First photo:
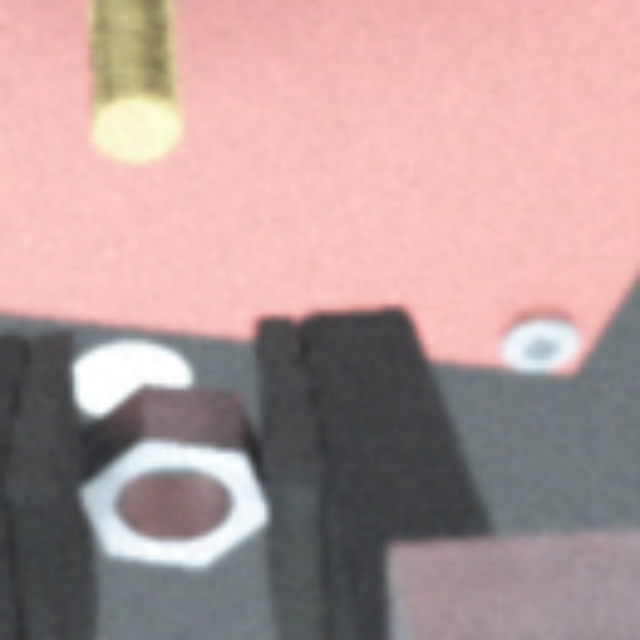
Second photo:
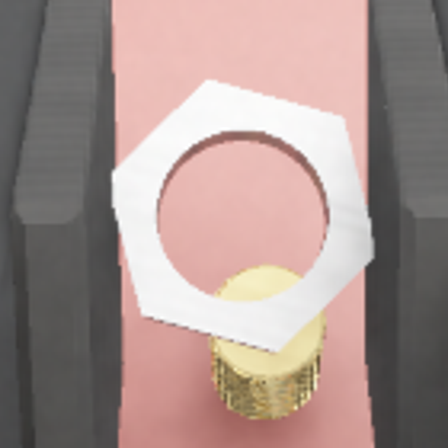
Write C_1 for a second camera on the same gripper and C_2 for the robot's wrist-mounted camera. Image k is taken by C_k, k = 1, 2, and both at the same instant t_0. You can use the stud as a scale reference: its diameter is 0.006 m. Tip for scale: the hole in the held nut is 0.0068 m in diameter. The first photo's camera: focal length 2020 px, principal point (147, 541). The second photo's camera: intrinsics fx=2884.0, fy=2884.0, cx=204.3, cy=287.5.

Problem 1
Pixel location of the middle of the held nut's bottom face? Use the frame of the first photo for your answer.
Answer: (172, 439)
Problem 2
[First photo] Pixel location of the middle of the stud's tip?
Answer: (136, 130)
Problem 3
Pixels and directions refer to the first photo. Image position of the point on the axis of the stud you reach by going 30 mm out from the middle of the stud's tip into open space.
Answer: (153, 522)
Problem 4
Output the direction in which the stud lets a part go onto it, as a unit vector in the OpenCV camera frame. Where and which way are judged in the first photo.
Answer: [-0.04, -0.85, 0.53]
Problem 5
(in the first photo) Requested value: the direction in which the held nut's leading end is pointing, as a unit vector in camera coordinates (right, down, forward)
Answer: [-0.02, -0.77, 0.64]
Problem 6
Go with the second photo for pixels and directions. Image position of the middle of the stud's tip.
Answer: (267, 321)
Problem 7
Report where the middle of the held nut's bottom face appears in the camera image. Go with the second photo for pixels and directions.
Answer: (241, 224)
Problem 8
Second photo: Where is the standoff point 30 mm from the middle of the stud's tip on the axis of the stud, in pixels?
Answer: (273, 192)
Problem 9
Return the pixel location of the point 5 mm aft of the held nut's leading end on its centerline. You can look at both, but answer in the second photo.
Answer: (242, 215)
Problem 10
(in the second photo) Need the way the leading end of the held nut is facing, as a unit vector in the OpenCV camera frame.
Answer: [0.00, 0.04, 1.00]
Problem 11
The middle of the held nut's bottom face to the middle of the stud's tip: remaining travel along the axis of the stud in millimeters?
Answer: 24.5 mm
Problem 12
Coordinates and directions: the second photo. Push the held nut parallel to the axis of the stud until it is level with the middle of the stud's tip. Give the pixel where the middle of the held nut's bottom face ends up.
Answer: (241, 323)
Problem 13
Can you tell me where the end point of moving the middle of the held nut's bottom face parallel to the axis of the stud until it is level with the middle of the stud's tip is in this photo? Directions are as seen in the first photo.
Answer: (156, 128)
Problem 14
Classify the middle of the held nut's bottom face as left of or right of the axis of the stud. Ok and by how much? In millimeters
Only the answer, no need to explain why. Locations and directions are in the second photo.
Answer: 1.3 mm left
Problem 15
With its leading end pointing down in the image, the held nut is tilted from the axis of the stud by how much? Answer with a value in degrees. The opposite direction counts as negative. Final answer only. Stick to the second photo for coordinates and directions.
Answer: -8
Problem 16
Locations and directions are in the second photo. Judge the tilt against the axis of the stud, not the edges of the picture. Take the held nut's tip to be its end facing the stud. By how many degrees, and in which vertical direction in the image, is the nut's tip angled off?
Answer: 8° up
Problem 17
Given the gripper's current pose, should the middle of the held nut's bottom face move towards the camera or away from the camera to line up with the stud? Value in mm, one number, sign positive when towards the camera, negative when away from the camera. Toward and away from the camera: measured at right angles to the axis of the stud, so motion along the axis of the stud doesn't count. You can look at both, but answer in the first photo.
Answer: -0.2
